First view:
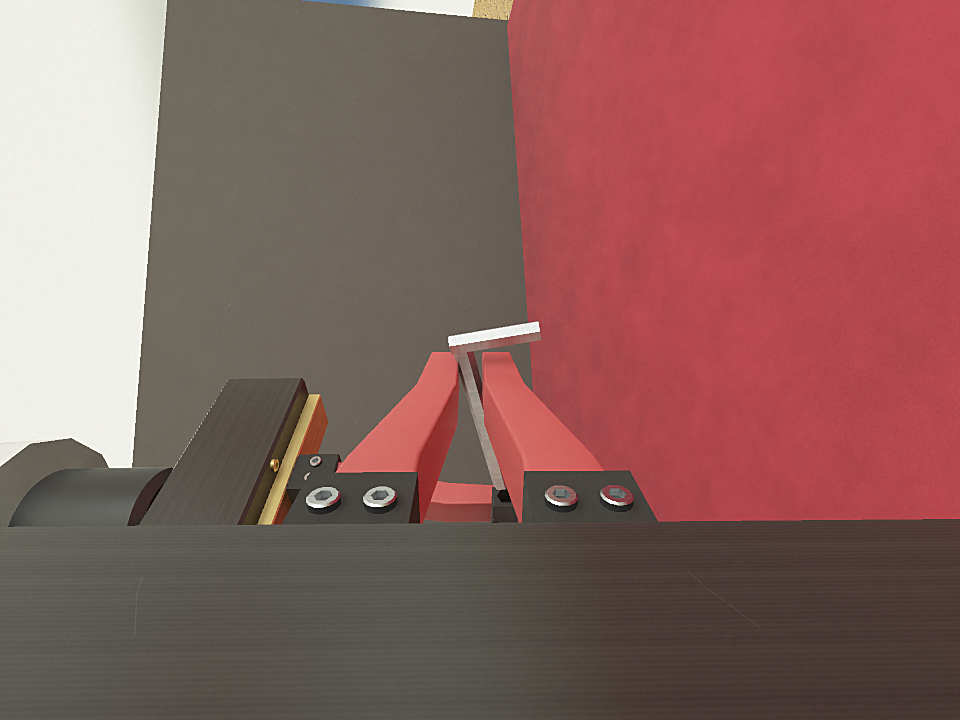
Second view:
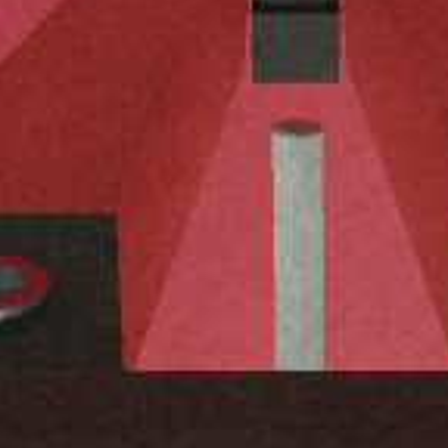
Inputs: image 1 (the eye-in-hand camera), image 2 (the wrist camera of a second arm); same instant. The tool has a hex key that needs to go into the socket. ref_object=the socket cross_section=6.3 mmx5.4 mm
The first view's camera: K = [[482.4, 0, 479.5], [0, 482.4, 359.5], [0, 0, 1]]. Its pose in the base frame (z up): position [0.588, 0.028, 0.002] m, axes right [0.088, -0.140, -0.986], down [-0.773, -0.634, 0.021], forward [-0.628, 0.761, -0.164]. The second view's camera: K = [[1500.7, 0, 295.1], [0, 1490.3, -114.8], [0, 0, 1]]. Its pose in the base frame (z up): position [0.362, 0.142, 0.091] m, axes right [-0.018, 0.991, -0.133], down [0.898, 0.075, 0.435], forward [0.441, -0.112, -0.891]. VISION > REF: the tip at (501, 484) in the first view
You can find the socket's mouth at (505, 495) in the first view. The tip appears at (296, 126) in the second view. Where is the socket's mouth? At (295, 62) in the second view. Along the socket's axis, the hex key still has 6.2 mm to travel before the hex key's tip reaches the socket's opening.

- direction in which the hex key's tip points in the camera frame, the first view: [0.21, 0.78, 0.60]
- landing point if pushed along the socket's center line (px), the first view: (500, 495)
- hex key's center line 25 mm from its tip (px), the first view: (487, 435)
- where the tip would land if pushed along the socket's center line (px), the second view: (296, 71)
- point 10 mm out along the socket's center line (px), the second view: (295, 149)
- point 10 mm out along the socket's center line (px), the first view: (506, 478)
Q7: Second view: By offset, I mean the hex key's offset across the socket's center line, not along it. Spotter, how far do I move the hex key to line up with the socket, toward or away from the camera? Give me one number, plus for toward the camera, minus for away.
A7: -1.7 mm
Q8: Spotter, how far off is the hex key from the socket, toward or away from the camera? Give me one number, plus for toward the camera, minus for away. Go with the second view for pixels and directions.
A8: +1.7 mm
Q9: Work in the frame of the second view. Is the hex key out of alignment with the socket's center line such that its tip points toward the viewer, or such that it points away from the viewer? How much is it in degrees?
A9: away, 12.4°
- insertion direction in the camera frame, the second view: [0.00, -0.93, -0.37]
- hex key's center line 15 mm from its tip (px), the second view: (298, 267)
